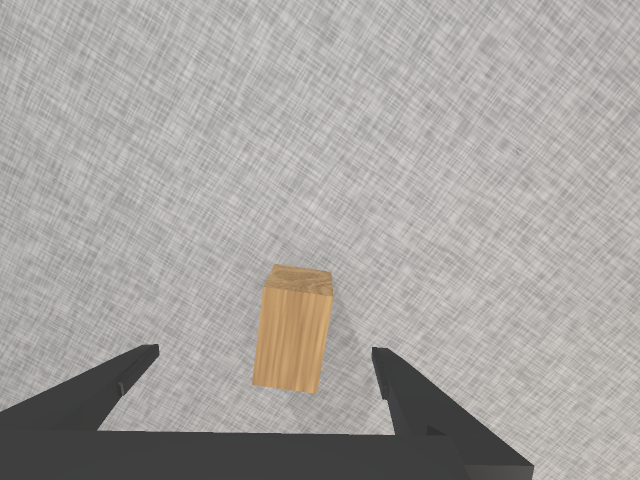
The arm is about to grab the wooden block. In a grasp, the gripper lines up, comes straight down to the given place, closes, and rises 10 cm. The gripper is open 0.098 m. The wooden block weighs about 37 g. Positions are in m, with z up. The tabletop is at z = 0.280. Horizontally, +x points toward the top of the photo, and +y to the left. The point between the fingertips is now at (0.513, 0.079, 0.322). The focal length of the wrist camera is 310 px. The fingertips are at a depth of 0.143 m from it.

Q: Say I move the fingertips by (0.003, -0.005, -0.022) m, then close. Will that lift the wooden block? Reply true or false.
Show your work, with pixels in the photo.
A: Open fingertips: (190, 320) and (374, 323)
Their height above the table: 0.020 m
Way in: clear.
The fingers overlap it by 0.016 m from their tips.
Width at the pads: 0.032 m
Once gripped, the pads press on it about 5° from head-on.
Weight: about 37 g
Center of mass: (294, 324), 0.003 m horizontally from the middle of where it's gripped
The pads can hold that.
Answer: true
